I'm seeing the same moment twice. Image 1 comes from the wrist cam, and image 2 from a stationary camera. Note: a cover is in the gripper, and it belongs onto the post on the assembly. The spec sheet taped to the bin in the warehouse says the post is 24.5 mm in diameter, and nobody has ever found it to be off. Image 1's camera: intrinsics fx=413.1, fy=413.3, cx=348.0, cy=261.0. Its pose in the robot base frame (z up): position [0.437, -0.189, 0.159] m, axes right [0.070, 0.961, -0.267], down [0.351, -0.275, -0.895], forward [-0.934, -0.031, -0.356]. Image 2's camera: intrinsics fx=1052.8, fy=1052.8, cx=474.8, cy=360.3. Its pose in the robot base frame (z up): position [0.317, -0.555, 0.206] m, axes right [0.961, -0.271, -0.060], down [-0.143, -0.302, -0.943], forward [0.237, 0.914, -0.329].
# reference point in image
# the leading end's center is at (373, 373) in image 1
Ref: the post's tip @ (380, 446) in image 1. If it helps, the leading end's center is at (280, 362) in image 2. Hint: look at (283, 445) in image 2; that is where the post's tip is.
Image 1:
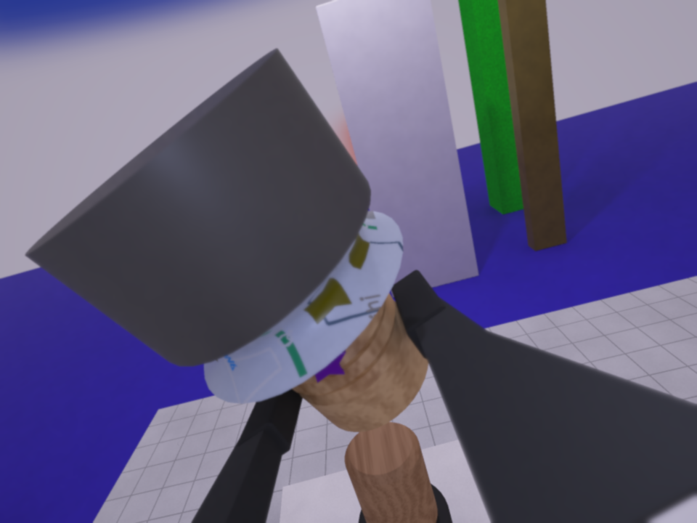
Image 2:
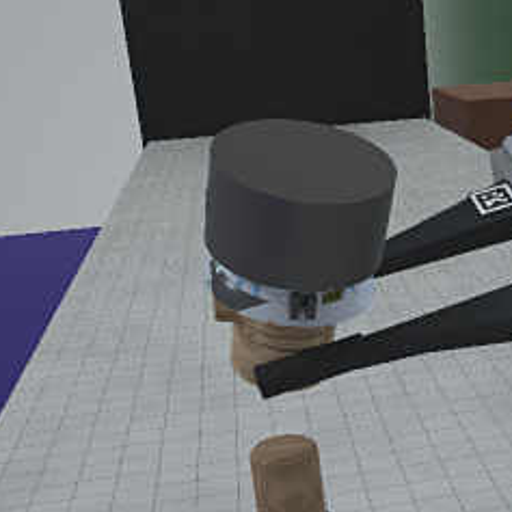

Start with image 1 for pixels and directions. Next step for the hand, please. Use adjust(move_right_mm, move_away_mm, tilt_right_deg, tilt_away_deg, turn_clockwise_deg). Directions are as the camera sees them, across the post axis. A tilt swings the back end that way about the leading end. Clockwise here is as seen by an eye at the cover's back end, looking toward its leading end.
adjust(-4.7, 3.5, 20, 9, 0)
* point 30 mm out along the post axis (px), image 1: (355, 370)
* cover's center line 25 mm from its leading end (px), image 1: (321, 318)
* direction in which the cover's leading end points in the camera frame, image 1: [0.55, 0.68, 0.49]
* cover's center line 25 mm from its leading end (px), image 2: (287, 303)
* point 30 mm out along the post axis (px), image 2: (272, 367)
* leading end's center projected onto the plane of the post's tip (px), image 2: (290, 439)
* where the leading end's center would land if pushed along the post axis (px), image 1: (396, 450)

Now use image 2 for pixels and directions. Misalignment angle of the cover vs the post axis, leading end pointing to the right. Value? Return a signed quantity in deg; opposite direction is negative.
-11

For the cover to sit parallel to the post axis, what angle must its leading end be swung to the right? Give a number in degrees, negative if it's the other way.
11
